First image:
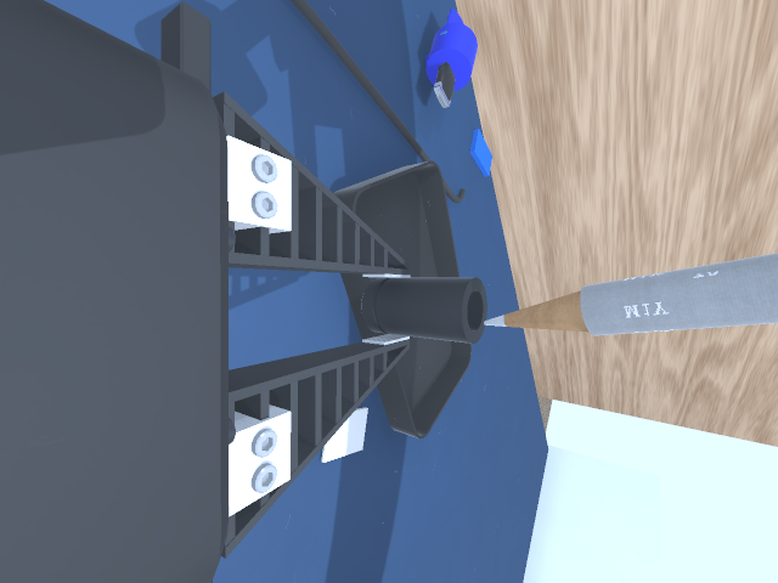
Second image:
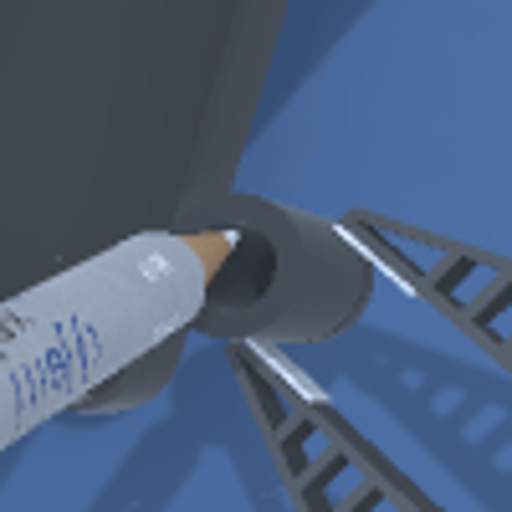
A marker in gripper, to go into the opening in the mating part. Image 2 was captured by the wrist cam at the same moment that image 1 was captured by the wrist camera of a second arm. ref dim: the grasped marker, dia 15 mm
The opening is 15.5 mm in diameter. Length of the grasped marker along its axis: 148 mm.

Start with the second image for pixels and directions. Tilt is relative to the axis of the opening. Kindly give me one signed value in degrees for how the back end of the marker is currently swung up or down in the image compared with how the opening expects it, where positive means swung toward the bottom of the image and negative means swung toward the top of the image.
+15.0°
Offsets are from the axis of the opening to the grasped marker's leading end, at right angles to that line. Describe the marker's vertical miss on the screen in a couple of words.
Too far up
